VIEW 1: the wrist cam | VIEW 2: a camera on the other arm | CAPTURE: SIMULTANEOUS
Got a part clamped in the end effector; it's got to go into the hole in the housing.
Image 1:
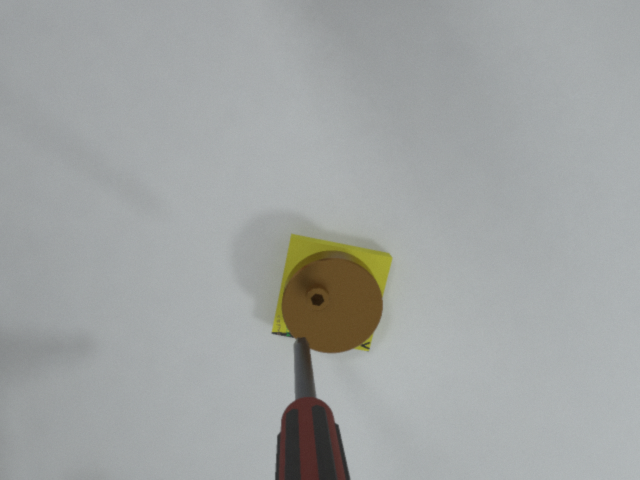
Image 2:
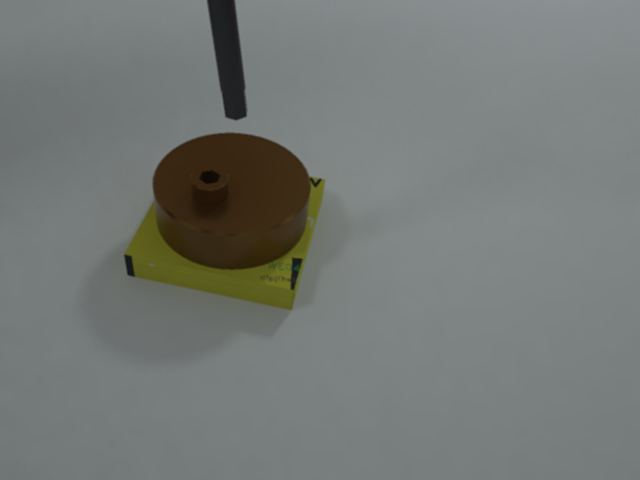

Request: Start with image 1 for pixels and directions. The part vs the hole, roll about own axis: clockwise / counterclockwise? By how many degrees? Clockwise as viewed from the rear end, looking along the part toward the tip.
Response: 12° counterclockwise
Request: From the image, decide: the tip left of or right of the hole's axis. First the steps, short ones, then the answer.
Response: Tip at (301, 343), hole at (317, 299)
Gap along the axis ≈ 35.9 mm
Pushed straight in, it lands at (302, 316)
Its miss has a component of 15.1 px left
Scale that way ≈ 1.67 px/mm
Offset = 15.1 / 1.67 = 9.0 mm
Final answer: left
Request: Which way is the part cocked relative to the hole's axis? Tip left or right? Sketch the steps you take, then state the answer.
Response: Tip at (301, 343)
50 mm back along its center line: (304, 384)
If it were straight, that would be at (299, 399)
The difference has a component of 5.6 px right
At about 2.47 px/mm, that's 5.6 / 2.47 = 2.3 mm
Its rear end leans asin(2.3 / 50) = 3° that way, so its tip points left
Final answer: left
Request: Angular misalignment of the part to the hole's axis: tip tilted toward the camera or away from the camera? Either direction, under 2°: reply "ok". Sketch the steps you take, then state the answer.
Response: If it were straight, the part would be seen about 26° from end-on
It's seen about 19° from end-on
Its rear end leans 26 - 19 = 7° toward the camera, so its tip points away from the camera
Final answer: away
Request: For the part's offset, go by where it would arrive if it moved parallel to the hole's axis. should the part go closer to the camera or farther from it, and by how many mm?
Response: closer to the camera, 10.5 mm
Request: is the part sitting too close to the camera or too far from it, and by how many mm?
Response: too far from the camera, 10.5 mm
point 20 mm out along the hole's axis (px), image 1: (318, 312)
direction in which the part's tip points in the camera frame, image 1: [-0.07, -0.09, 0.99]
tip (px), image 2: (236, 114)
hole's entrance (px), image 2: (209, 177)
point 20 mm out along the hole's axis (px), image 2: (208, 134)
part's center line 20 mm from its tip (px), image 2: (229, 59)
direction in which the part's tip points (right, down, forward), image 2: [0.03, 0.73, 0.69]
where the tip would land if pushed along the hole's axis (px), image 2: (235, 194)
